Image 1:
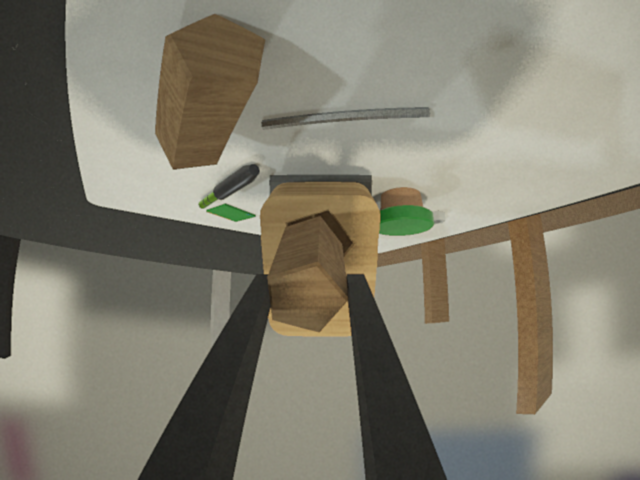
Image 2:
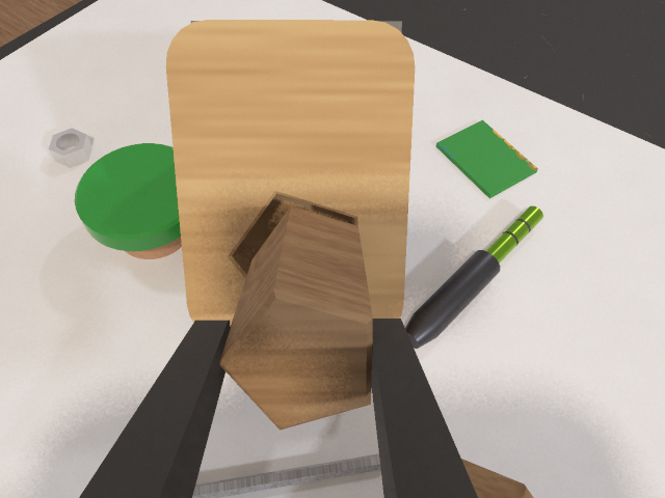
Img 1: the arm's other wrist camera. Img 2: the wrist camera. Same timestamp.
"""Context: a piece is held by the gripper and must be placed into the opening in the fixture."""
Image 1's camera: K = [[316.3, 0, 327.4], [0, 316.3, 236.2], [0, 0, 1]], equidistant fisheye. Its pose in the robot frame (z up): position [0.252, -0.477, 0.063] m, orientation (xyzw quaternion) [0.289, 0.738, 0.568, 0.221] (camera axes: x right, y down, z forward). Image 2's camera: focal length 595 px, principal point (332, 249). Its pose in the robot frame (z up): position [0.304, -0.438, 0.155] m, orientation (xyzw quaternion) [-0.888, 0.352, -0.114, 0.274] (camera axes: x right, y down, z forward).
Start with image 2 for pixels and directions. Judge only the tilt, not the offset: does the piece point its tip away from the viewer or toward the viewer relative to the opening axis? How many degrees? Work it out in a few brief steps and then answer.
Tip at (310, 257)
50 mm back along its center line: (303, 358)
If it were straight, that would be at (304, 356)
The difference has a component of 2.0 px away from the viewer
At about 4.91 px/mm, that's 2.0 / 4.91 = 0.4 mm
Its back end leans asin(0.4 / 50) = 0° that way
Answer: 0°
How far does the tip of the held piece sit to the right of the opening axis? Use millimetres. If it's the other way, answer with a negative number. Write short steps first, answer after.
Tip at (310, 257), opening at (299, 257)
Gap along the axis ≈ 0.3 mm
Pushed straight in, it lands at (310, 257)
Its miss has a component of 11.4 px to the right
Scale that way ≈ 3.88 px/mm
Offset = 11.4 / 3.88 = 2.9 mm
Answer: 2.9
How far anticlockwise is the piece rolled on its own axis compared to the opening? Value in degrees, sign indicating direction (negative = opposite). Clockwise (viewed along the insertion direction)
0
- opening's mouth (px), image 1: (317, 243)
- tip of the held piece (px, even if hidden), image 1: (311, 243)
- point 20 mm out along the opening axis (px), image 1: (316, 260)
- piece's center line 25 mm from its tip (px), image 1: (308, 265)
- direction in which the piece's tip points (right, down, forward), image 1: [-0.01, -0.35, 0.94]
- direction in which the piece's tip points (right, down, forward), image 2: [-0.01, -0.35, 0.94]
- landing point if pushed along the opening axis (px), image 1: (311, 243)
